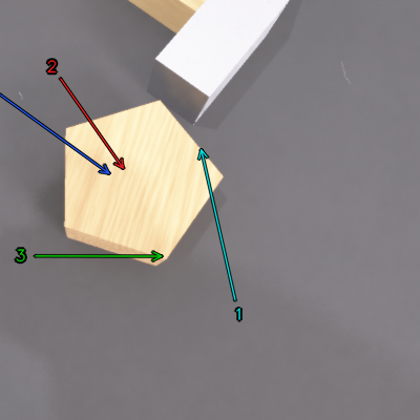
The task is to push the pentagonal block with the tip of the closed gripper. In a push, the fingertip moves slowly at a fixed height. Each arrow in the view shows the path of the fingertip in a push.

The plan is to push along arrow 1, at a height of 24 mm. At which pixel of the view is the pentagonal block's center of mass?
(132, 185)

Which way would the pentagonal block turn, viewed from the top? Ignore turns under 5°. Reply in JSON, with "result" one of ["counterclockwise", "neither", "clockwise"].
{"result": "counterclockwise"}
